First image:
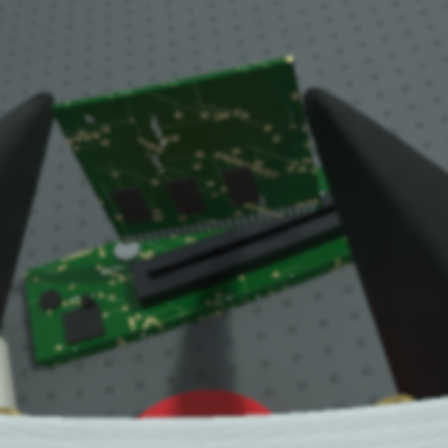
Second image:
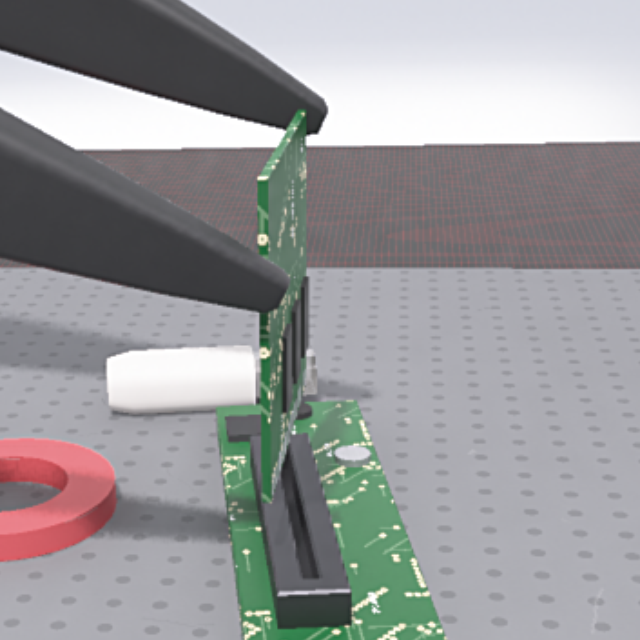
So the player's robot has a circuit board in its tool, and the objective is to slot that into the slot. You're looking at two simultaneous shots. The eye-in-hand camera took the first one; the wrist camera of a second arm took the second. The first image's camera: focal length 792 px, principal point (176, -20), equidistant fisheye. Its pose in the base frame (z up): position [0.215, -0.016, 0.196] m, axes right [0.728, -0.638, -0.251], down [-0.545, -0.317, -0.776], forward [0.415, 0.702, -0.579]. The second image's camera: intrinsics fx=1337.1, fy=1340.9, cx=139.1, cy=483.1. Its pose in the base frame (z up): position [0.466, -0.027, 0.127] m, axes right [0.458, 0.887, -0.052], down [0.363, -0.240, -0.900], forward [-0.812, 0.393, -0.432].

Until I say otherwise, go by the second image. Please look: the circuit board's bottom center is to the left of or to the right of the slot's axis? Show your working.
Bottom at (286, 437), slot at (294, 503)
Gap along the axis ≈ 11.6 mm
Pushed straight in, it lands at (286, 493)
Its miss has a component of 8.3 px to the left
Scale that way ≈ 5.32 px/mm
Offset = 8.3 / 5.32 = 1.6 mm
=> left

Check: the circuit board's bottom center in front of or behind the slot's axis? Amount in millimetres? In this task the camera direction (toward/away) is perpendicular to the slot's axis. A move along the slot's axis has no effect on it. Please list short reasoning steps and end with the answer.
The second image: bottom at (286, 437), slot at (294, 503)
The first image: bottom at (221, 226), slot at (243, 241)
Let g be the gap along the axis, d the offset away from the second image's camera, and s the offset to the right in the second image
s ≈ -1.6 mm
In the second image it looks 12.2 mm out along the axis: 0.89 g + 0.45 d = 12.2
In the first image it looks -4.1 mm across the axis (right is positive): -1.0 d + 0.08 s = -4.1
Solving: g = 11.7 mm, d = 4.0 mm
=> behind, 4.0 mm

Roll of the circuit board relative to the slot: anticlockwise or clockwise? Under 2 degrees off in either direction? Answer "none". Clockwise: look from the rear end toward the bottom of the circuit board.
clockwise
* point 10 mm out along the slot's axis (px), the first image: (236, 221)
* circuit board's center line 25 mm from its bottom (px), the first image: (200, 169)
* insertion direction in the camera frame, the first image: [0.25, 0.78, 0.58]
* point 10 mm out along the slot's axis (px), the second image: (294, 454)
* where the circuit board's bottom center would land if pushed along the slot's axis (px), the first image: (230, 249)
